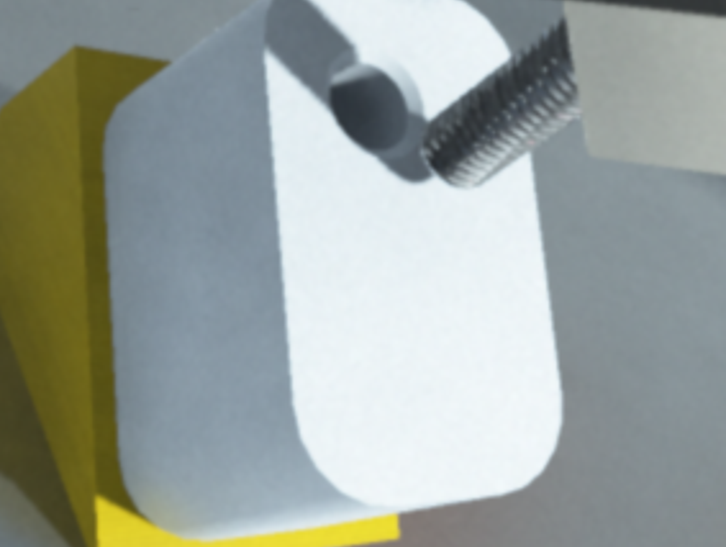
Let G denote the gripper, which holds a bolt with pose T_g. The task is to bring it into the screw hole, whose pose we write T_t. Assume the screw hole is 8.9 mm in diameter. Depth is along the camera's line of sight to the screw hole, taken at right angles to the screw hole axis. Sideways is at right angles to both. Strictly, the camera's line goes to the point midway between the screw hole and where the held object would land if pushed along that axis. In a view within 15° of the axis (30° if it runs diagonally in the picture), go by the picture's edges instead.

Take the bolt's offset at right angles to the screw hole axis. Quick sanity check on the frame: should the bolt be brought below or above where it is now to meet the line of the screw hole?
Above
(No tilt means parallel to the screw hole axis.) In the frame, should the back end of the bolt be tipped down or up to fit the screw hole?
down
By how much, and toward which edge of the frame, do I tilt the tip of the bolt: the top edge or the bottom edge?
8° toward the top edge
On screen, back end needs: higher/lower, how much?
Lower, 8°
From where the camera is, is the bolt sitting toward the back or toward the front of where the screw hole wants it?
back
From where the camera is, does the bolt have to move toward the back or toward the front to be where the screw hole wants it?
front
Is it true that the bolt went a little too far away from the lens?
Yes
